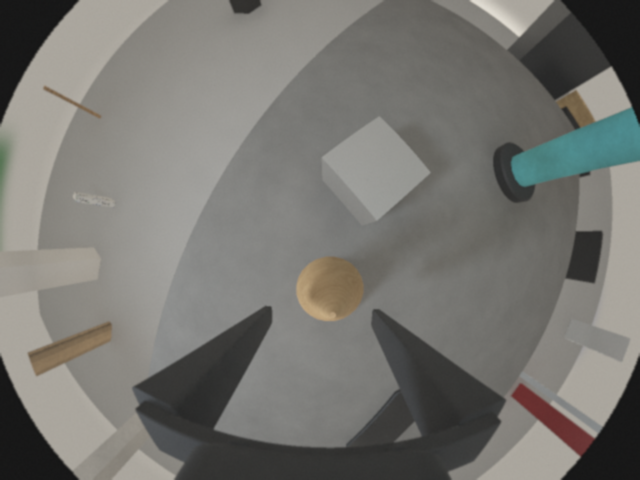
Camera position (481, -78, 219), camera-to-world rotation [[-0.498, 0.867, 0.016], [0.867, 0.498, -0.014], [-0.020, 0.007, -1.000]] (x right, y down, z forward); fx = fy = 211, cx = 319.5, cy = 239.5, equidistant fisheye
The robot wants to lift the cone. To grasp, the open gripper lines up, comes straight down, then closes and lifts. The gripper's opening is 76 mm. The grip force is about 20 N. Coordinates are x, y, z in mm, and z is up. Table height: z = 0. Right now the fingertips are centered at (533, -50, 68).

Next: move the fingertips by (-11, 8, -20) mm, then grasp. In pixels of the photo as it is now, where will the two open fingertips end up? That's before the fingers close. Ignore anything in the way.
(291, 301) and (381, 303)

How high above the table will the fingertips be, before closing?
48 mm

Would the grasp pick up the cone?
Yes

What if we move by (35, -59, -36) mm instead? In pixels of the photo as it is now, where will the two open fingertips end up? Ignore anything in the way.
(216, 297) and (289, 304)

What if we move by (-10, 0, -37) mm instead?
(286, 291) and (369, 294)
